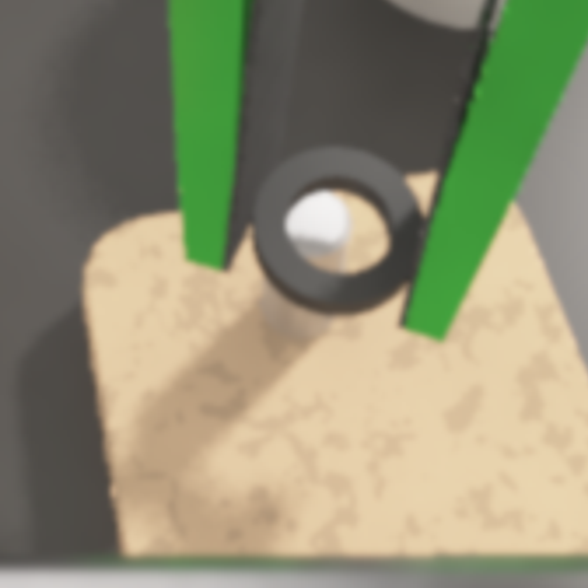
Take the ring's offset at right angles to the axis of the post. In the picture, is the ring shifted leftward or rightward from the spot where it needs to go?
It's shifted rightward.

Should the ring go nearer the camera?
No

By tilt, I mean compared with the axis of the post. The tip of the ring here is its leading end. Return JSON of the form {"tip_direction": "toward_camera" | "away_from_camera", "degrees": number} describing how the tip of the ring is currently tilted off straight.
{"tip_direction": "away_from_camera", "degrees": 8}

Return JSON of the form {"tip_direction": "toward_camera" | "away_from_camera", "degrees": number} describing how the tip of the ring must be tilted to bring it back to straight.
{"tip_direction": "toward_camera", "degrees": 8}

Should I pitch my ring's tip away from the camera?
No.
